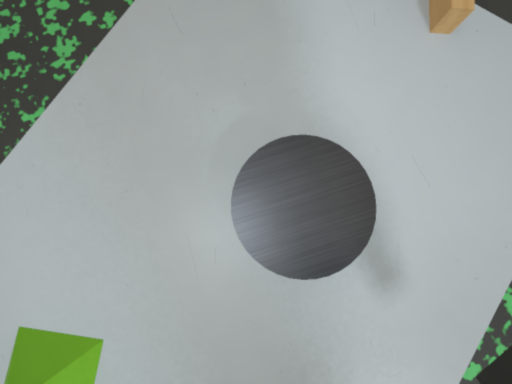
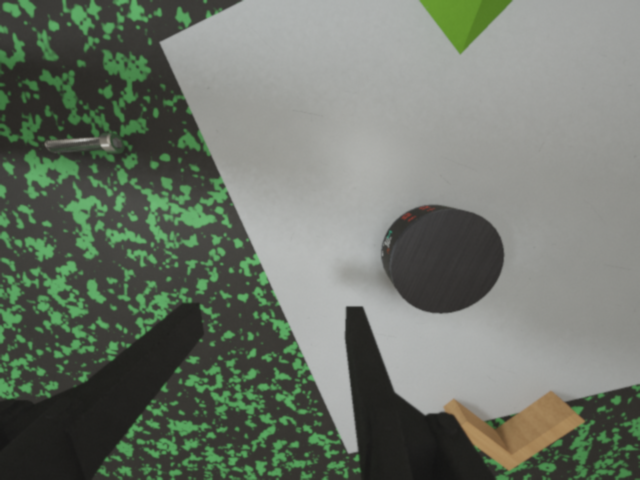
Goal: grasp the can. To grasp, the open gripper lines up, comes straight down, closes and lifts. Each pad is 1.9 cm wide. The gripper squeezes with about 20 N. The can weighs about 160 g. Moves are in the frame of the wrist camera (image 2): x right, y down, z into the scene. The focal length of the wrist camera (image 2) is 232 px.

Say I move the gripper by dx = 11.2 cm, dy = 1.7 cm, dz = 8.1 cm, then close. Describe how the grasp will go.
It slips out as the fingers close.

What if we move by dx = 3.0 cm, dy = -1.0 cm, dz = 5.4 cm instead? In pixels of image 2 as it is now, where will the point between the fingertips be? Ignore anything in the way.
(328, 281)

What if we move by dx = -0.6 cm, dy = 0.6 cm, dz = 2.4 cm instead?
(271, 317)

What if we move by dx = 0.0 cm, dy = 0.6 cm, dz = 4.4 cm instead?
(285, 307)

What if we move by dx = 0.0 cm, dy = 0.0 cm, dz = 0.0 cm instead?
(273, 320)

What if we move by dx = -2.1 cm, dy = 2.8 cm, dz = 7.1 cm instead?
(265, 325)

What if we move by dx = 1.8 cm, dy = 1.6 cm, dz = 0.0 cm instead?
(309, 351)

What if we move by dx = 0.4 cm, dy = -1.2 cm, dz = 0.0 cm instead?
(280, 298)
